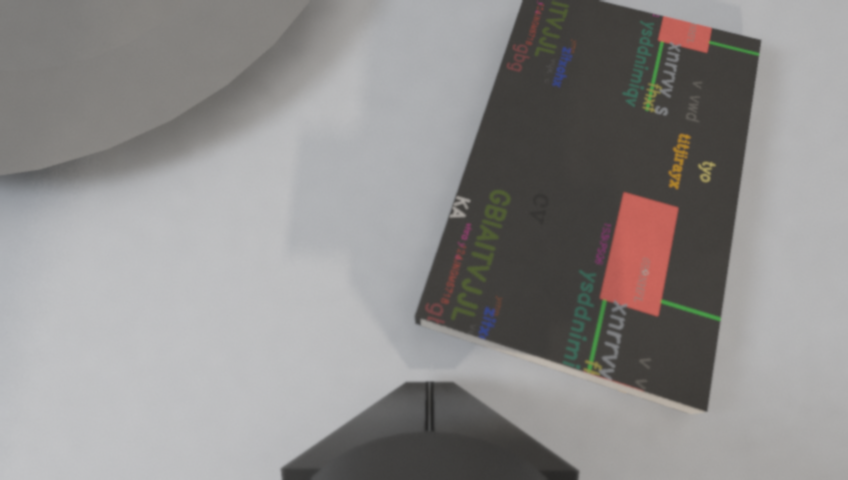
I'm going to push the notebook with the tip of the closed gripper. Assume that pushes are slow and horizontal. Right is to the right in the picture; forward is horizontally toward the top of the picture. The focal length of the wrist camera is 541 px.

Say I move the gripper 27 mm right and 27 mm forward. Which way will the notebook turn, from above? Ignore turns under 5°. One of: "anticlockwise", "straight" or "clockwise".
straight
